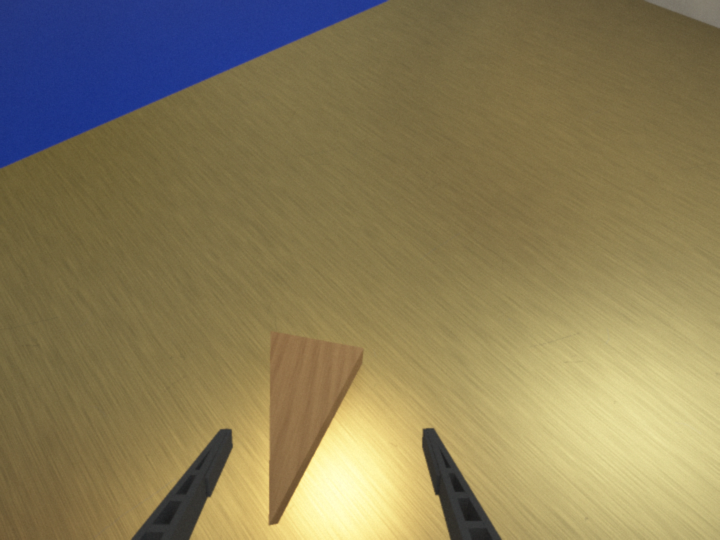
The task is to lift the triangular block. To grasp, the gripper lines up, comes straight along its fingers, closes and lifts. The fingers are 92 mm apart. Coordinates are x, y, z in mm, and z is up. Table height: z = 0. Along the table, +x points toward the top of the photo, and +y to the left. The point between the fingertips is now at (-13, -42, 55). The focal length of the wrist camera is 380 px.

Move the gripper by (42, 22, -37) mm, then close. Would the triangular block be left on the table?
No

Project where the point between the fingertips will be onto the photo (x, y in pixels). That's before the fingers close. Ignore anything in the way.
(297, 374)

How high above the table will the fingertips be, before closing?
18 mm
